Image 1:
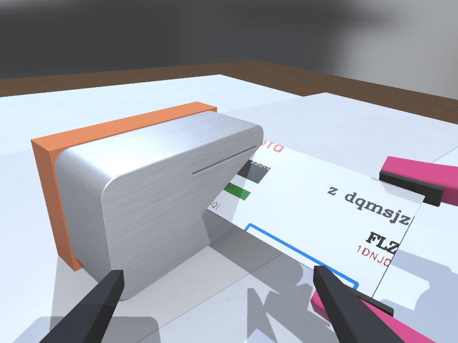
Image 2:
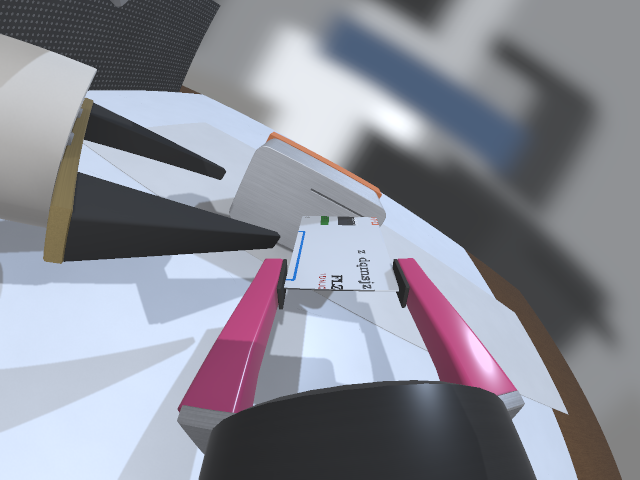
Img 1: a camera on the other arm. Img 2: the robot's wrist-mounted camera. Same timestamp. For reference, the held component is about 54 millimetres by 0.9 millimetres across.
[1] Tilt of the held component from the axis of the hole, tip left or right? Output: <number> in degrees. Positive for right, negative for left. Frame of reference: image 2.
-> 2
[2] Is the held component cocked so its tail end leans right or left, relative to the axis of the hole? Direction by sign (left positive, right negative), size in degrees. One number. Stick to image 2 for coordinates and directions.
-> 2
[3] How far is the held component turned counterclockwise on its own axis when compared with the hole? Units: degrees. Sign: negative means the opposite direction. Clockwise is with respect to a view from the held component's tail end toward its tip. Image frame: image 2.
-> 29
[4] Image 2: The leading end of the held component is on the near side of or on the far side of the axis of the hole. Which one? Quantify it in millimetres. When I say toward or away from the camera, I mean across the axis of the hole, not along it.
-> far side, 4.7 mm
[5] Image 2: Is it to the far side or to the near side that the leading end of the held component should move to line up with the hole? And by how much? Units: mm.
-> near side, 4.7 mm
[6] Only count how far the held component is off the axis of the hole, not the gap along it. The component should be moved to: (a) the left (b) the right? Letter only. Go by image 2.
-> b
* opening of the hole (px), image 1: [228, 158]
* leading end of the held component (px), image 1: [237, 172]
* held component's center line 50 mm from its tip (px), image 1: [318, 209]
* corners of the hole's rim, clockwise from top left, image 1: [194, 172], [256, 145], [255, 147], [194, 175]
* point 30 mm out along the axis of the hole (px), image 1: [272, 176]
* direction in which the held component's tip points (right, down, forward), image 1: [-0.74, -0.33, 0.58]
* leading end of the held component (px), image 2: [339, 216]
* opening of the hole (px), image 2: [343, 206]
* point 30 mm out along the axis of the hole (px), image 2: [345, 223]
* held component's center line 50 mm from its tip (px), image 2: [340, 251]
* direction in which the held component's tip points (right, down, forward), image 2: [0.05, -0.47, 0.88]
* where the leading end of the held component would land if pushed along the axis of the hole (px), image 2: [339, 213]
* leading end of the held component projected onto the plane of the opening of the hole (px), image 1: [227, 168]
